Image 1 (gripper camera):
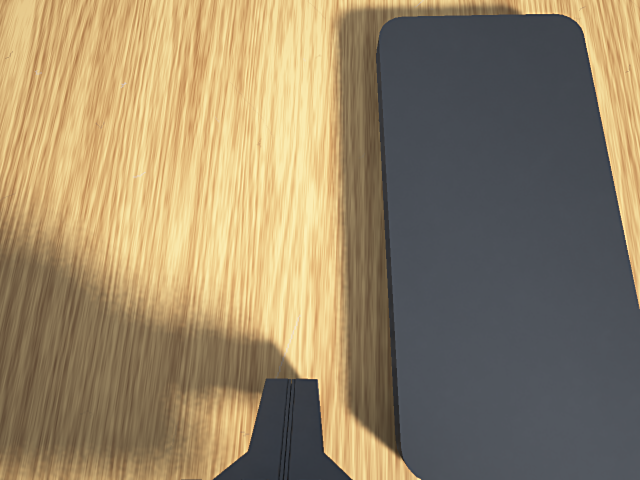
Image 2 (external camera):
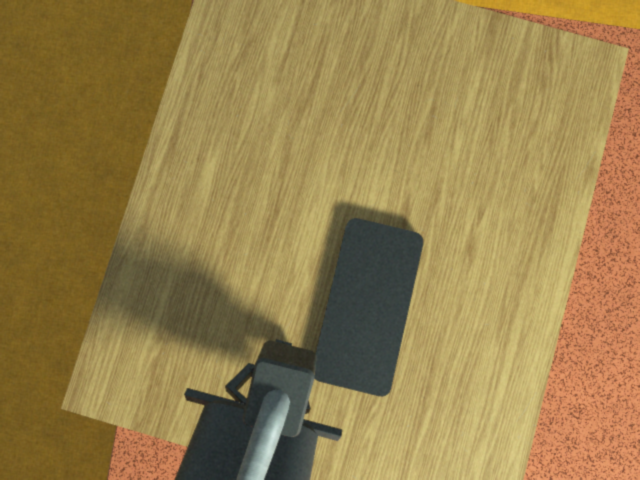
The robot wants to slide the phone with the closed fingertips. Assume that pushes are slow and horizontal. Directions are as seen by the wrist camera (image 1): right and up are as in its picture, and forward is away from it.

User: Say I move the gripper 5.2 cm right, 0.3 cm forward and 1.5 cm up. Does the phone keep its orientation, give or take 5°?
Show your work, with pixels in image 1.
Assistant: The push goes from (292, 388) to (457, 337).
In image 1, it goes mostly right.
The center of mass is at (498, 219).
The push's line passes below the center of mass.
Pushing right, below the center of mass, turns it counterclockwise.
Answer: No
